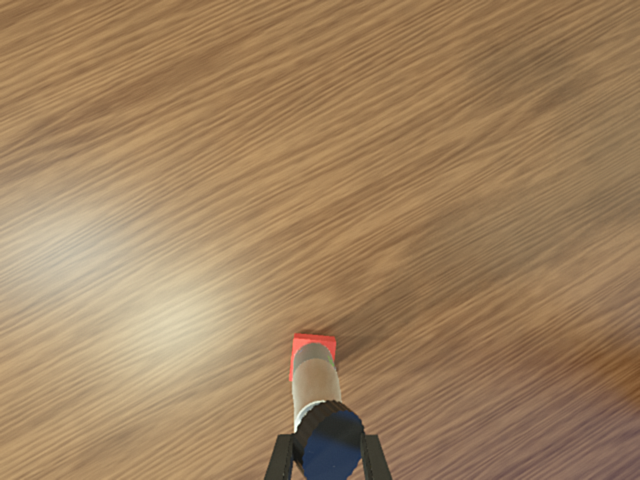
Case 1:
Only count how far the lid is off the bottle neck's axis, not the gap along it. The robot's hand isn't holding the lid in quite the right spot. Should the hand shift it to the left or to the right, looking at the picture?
It should shift it to the left.
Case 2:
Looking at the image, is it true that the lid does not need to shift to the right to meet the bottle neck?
Yes
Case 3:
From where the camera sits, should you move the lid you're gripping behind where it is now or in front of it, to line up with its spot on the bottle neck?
Behind
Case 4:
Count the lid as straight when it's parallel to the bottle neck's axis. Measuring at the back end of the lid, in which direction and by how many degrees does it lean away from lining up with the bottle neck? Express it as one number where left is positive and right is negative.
-26°
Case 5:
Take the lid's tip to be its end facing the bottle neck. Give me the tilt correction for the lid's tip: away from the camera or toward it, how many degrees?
Away from the camera, 4°
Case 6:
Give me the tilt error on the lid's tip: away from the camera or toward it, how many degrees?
Toward the camera, 4°
